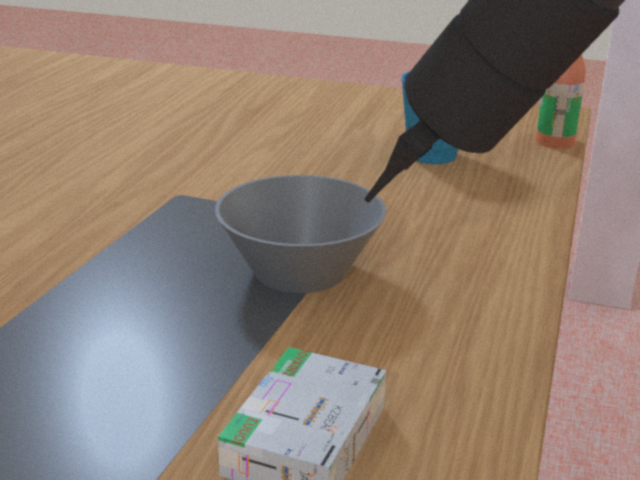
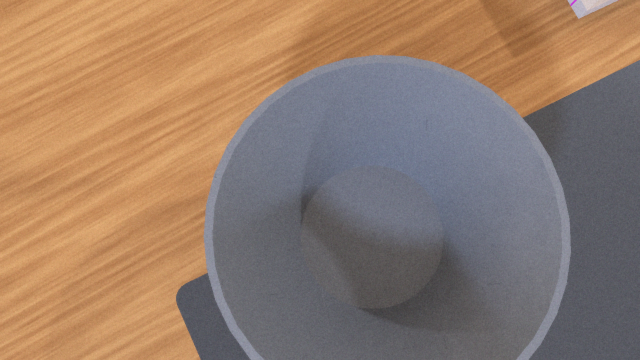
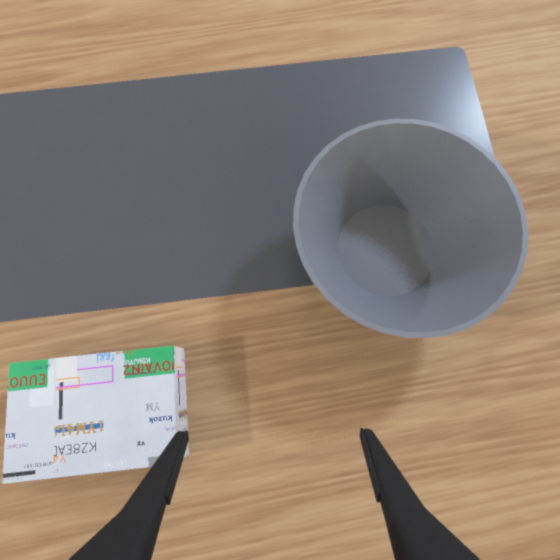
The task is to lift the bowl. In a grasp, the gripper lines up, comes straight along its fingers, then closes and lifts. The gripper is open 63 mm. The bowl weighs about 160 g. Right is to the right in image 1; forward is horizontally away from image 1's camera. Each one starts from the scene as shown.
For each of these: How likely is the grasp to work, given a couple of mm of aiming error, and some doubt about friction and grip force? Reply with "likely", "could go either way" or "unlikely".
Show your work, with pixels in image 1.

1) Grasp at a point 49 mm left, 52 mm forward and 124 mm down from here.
Open fingertips: [296, 314] and [332, 280]
Their height above the table: 17 mm
Way in: a finger hits the bowl at [368, 231].
Answer: unlikely

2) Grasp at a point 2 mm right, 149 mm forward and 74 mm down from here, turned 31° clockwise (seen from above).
Open fingertips: [344, 201] and [403, 187]
Their height above the table: 67 mm
Way in: clear.
Between the pads: nothing. They close 4 mm short of it.
Answer: unlikely
